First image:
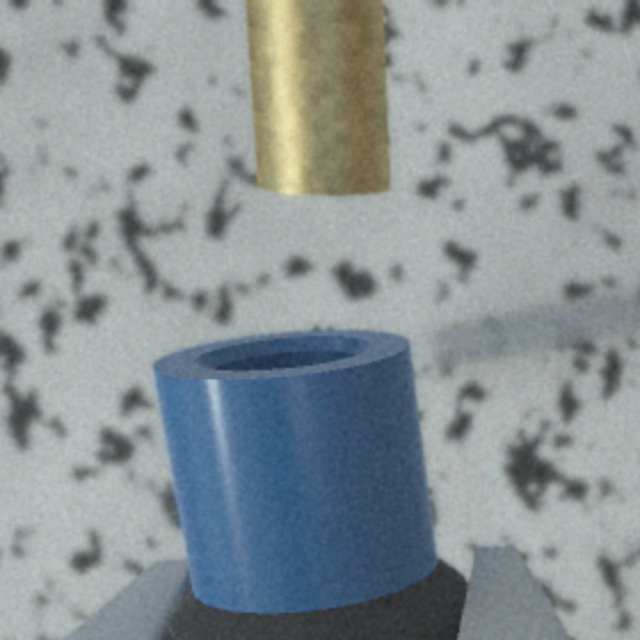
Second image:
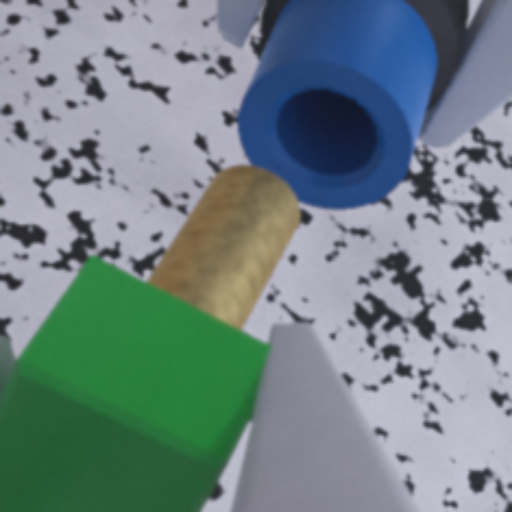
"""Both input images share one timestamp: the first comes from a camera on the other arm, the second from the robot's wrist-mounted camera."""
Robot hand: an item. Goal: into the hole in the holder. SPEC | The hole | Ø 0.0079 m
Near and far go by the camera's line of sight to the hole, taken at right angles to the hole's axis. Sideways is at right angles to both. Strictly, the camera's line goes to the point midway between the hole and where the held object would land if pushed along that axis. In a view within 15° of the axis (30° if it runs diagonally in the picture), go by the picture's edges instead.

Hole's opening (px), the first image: (283, 352)
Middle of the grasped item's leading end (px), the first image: (324, 187)
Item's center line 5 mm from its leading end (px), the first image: (319, 90)
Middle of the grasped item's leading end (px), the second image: (253, 206)
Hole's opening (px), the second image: (325, 138)
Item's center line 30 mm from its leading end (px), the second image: (92, 478)
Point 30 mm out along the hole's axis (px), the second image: (230, 402)
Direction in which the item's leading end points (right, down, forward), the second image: [0.13, -0.60, 0.79]
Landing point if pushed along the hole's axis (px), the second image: (278, 142)
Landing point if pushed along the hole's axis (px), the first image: (346, 341)
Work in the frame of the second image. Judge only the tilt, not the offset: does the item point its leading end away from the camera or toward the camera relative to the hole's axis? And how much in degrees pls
Away, 1°
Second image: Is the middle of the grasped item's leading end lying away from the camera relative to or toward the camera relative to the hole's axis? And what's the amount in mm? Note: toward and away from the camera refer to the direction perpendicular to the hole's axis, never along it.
Away, 2.0 mm
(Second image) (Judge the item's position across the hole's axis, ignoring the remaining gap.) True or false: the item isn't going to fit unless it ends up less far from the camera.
True
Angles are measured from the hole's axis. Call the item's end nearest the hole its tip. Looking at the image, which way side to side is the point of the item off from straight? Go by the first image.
Left
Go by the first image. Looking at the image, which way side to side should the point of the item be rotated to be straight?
Right
